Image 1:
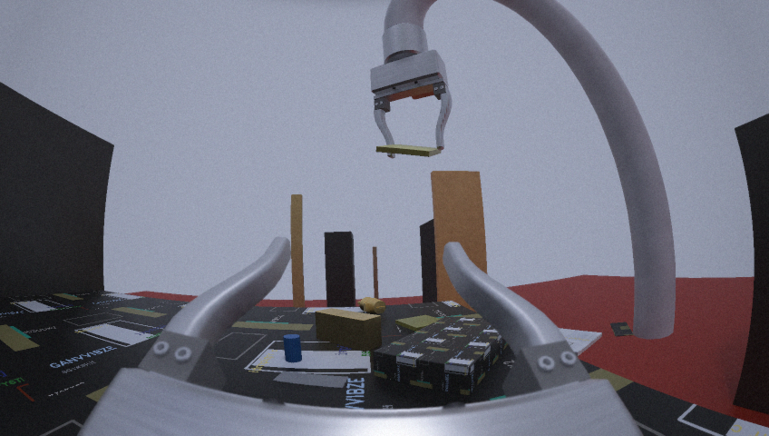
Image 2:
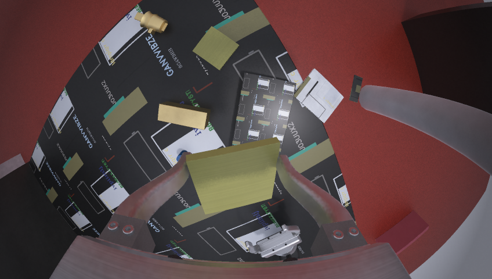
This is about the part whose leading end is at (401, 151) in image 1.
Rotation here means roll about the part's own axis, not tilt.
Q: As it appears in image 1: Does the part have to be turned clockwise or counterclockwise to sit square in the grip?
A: counterclockwise
